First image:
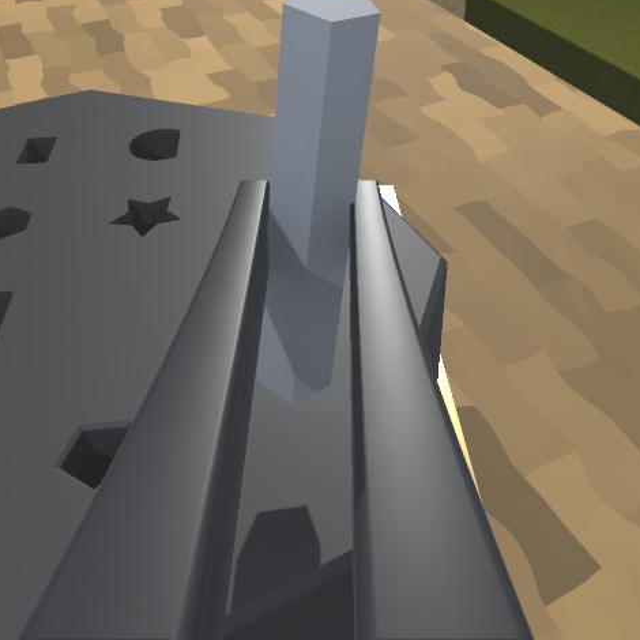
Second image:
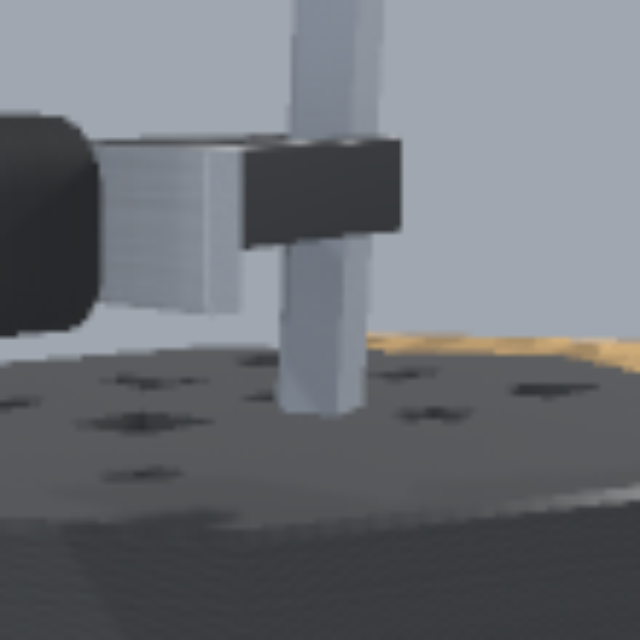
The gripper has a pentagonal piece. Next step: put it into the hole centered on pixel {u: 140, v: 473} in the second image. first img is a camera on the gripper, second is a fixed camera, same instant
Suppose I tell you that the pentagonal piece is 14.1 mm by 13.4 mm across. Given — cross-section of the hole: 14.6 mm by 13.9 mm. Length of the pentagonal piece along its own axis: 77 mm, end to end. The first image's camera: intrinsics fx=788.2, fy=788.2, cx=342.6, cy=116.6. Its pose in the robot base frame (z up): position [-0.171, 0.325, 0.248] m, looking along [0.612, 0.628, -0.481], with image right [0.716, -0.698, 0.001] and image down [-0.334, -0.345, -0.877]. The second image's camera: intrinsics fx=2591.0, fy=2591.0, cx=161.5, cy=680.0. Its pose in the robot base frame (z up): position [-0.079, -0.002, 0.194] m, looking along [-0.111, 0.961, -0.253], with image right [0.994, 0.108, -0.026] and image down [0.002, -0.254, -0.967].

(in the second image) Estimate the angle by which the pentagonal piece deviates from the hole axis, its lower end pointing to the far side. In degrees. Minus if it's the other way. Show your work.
If it were straight, the pentagonal piece would be seen about 81° from end-on
It's seen about 76° from end-on
Its back end leans 81 - 76 = 5° to the near side, so its lower end points to the far side
Answer: 5
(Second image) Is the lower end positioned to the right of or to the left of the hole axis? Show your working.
Lower end at (317,405), hole at (140,473)
Gap along the axis ≈ 15.0 mm
Pushed straight in, it lands at (318,497)
Its miss has a component of 177.2 px right
Scale that way ≈ 6.02 px/mm
Offset = 177.2 / 6.02 = 29.4 mm
Answer: Right
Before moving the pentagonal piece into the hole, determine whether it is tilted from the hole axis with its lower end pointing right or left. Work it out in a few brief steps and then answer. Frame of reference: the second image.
Lower end at (317,405)
50 mm back along its center line: (332,86)
If it were straight, that would be at (313,84)
The difference has a component of 17.5 px right
At about 6.5 px/mm, that's 17.5 / 6.5 = 2.7 mm
Its back end leans asin(2.7 / 50) = 3° that way, so its lower end points left
Answer: Left
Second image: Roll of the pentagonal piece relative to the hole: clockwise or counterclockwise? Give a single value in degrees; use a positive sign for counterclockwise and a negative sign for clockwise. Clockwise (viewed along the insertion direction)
-6
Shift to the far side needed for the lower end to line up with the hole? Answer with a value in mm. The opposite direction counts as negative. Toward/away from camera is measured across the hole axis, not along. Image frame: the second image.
25.2
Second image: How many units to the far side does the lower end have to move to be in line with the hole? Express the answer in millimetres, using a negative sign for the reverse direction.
25.2
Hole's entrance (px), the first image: (99,451)
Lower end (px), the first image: (294,373)
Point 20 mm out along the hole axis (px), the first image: (83,378)
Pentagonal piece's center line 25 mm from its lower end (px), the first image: (304,274)
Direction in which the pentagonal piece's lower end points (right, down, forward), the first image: [-0.10, 0.86, 0.49]
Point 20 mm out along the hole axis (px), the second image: (136,357)
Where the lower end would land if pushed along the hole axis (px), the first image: (296,426)
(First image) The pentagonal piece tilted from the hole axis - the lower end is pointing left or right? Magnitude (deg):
5° left
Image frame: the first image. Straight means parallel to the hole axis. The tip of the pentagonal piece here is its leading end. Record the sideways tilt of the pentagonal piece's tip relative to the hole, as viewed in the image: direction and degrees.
Left, 5°
